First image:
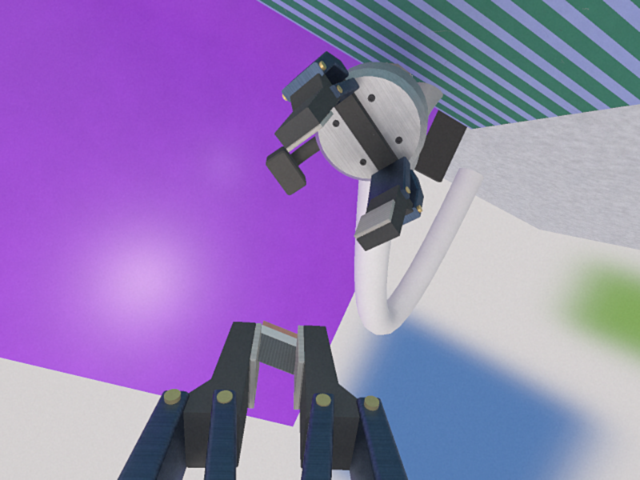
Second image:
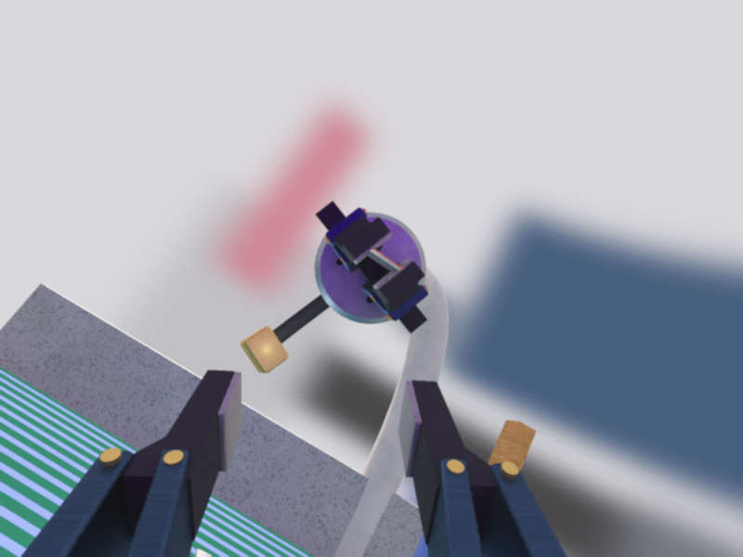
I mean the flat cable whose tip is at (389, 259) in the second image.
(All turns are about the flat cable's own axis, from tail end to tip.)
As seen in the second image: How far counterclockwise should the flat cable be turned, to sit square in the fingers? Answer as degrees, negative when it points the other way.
-19
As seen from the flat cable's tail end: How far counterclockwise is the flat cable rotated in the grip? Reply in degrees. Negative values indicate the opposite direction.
-19
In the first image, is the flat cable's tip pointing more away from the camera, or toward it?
away
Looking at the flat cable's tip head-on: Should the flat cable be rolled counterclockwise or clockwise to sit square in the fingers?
clockwise
